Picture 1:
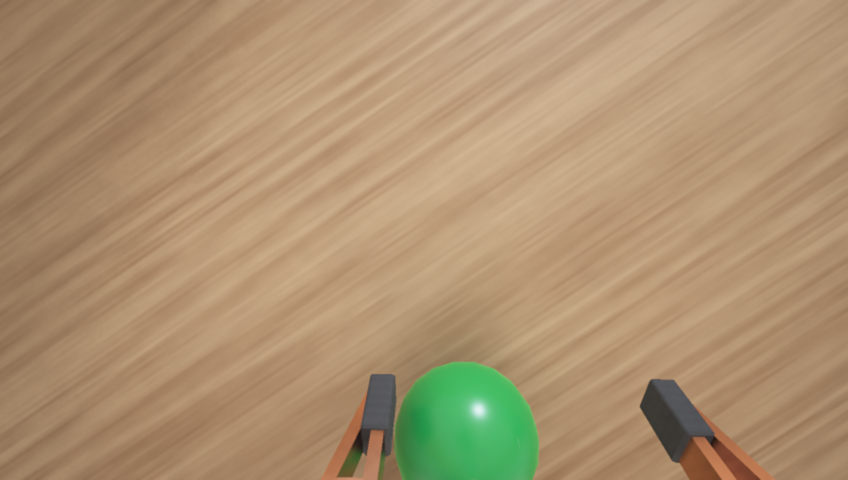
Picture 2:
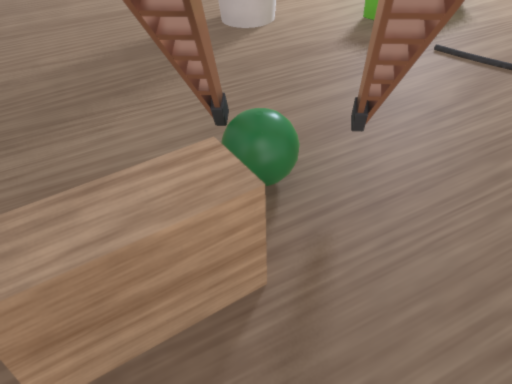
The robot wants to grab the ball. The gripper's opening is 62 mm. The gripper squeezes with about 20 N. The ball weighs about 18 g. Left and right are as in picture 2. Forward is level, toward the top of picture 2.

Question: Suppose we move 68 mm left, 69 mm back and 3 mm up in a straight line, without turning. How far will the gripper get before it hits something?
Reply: About 72 mm
